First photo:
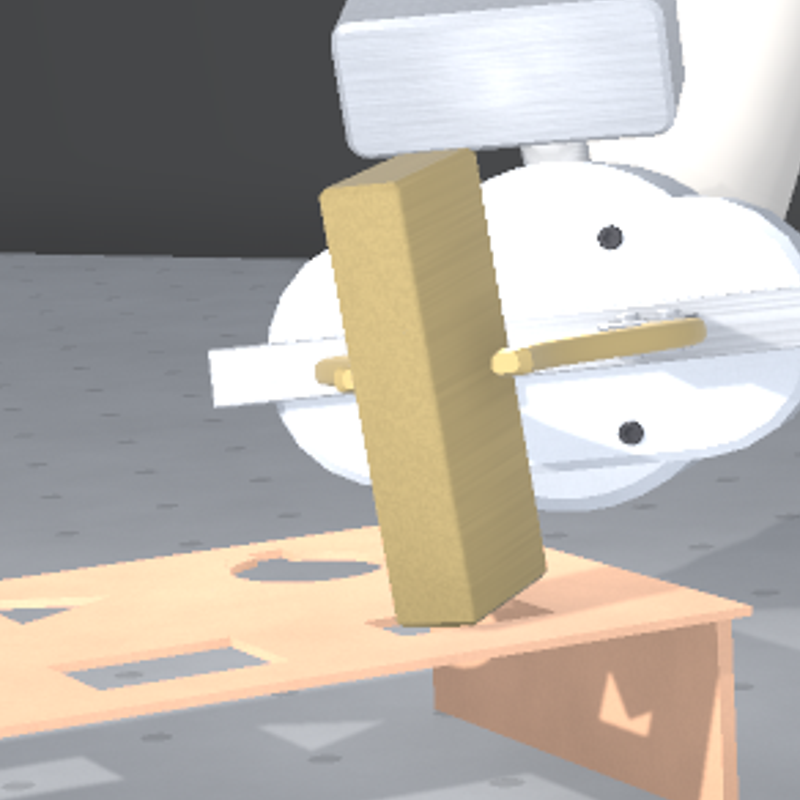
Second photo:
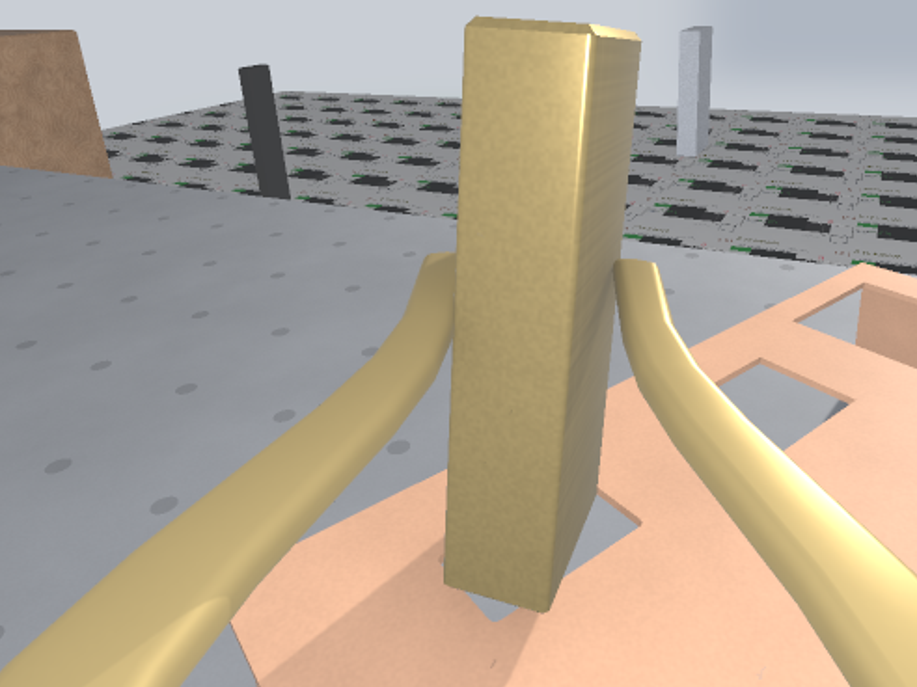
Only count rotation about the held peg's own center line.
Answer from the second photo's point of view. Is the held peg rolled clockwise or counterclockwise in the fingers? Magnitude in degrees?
clockwise, 17°
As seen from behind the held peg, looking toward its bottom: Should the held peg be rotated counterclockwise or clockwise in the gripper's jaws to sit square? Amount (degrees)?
counterclockwise, 17°
